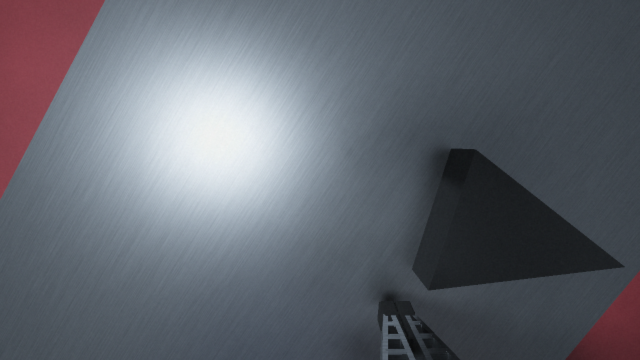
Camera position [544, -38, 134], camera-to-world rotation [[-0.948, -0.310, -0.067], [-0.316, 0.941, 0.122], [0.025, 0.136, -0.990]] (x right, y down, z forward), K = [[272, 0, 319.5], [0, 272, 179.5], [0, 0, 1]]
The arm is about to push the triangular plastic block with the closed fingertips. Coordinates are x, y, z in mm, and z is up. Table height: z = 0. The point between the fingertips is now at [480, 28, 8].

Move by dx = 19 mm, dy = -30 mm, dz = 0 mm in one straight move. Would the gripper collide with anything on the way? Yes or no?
No
